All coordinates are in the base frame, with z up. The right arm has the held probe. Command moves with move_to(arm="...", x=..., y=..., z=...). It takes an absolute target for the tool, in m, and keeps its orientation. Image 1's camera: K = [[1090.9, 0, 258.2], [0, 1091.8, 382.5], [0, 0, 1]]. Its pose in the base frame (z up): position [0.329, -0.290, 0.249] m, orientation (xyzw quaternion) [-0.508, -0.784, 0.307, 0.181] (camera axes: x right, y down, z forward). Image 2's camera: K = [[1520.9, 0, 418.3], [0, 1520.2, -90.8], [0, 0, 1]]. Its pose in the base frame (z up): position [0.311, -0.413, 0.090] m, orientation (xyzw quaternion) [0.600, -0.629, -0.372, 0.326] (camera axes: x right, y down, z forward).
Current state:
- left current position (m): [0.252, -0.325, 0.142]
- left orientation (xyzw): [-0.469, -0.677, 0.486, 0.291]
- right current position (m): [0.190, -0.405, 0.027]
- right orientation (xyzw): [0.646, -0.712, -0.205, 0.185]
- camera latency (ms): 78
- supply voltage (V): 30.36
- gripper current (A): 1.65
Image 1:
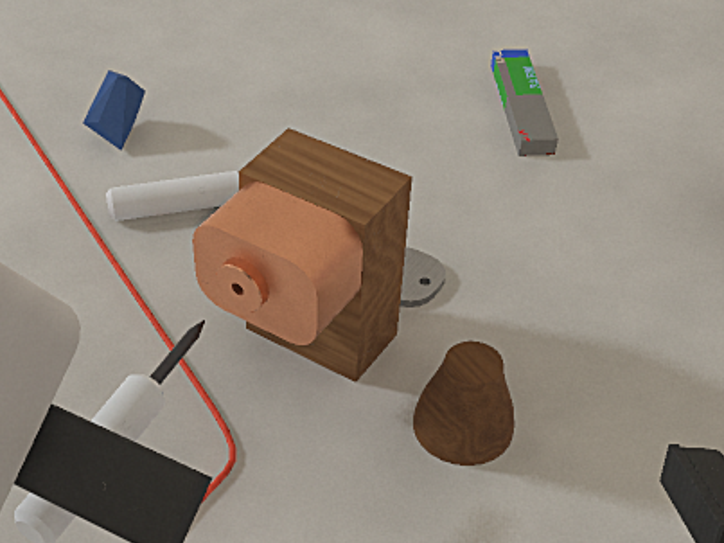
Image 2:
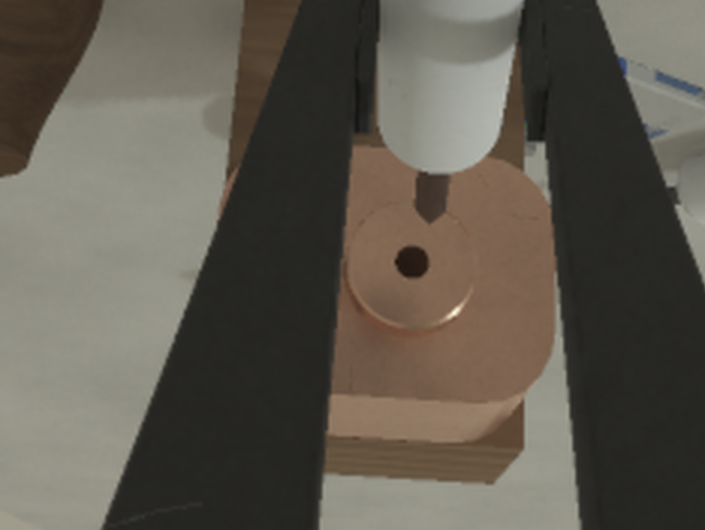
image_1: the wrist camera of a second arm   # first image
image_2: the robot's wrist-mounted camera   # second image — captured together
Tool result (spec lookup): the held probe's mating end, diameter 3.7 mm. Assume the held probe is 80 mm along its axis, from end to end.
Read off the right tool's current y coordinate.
-0.405

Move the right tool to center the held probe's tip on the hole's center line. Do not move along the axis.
move_to(arm="right", x=0.190, y=-0.405, z=0.027)

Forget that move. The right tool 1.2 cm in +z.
move_to(arm="right", x=0.190, y=-0.405, z=0.039)
